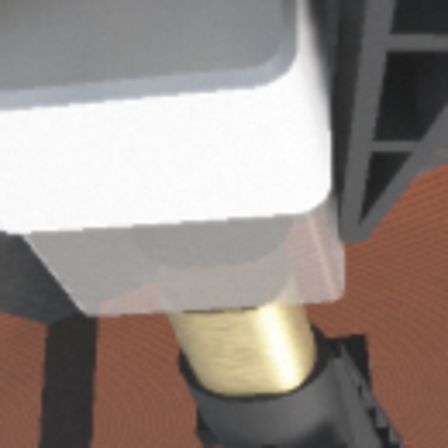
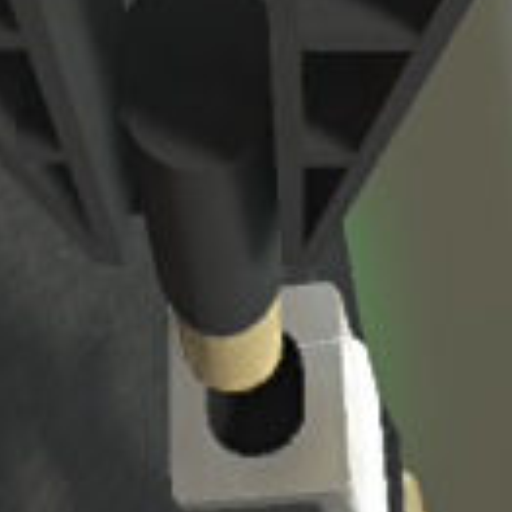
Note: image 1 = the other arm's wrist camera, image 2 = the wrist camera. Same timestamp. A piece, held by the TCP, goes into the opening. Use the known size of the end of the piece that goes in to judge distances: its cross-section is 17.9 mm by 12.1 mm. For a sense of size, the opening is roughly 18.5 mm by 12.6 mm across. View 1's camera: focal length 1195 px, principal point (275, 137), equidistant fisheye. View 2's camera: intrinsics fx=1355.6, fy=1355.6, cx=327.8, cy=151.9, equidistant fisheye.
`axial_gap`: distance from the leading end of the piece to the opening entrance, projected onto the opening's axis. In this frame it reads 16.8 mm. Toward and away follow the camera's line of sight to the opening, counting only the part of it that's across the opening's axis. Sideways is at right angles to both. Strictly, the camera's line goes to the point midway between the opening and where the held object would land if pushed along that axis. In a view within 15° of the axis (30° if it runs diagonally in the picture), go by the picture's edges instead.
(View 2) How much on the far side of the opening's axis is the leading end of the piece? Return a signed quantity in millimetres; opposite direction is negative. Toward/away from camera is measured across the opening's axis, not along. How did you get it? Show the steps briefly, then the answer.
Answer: View 2: tip at (231, 326), opening at (254, 389)
View 1: tip at (222, 273), opening at (211, 212)
Let g be the gap along the axis, d the offset away from view 2's camera, and s the offset to the right in view 2
s ≈ 0.8 mm
In view 2 it looks 8.3 mm out along the axis: 0.38 g + 0.92 d - 0.01 s = 8.3
In view 1 it looks 7.6 mm out along the axis: 0.5 g - 0.62 d + 0.61 s = 7.6
Solving: g = 16.8 mm, d = 2.1 mm
Answer: 2.1
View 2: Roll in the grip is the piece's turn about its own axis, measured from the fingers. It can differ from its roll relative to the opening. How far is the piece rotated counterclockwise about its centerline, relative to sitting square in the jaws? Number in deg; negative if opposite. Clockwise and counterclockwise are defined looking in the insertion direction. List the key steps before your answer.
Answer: Across its tip, its midline runs from (185, 328) to (277, 323)
Square in the fingers, that would run from (185, 325) to (277, 326)
So it's rolled about 4° counterclockwise
Answer: 4
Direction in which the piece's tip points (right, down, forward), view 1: [-0.16, -0.61, -0.77]
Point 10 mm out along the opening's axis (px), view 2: (241, 362)
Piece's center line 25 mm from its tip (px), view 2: (219, 234)
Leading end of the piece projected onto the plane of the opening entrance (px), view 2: (254, 374)
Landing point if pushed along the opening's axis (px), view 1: (193, 214)
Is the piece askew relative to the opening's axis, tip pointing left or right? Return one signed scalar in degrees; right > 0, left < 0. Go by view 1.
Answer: 3
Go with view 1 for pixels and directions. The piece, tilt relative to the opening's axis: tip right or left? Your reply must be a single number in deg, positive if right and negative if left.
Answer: 3
